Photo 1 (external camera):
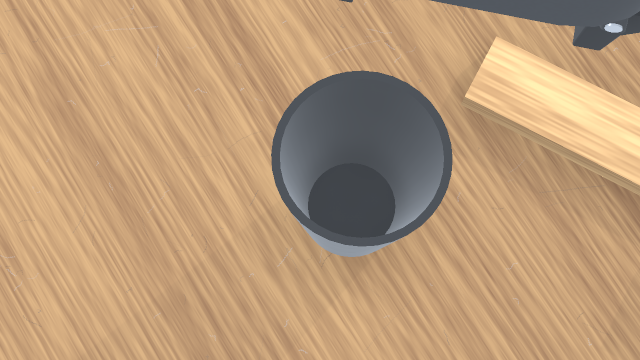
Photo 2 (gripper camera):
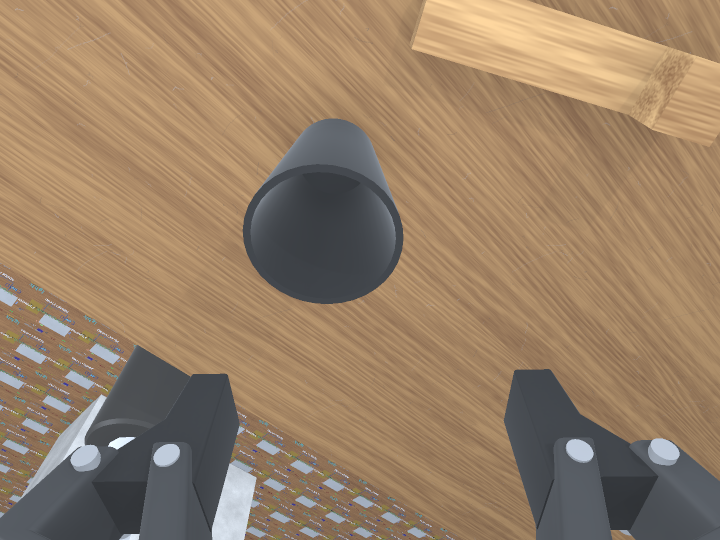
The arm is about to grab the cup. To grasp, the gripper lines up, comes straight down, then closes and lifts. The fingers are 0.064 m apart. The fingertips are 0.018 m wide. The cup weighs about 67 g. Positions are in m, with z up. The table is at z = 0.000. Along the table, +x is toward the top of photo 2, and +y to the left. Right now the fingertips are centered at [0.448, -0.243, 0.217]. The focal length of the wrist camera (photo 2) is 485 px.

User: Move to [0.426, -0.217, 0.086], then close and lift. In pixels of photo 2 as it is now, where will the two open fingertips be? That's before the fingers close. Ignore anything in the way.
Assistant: [246, 222] and [378, 219]

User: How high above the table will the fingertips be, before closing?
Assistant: 0.086 m

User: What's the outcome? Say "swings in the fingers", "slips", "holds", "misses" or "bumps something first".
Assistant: bumps something first
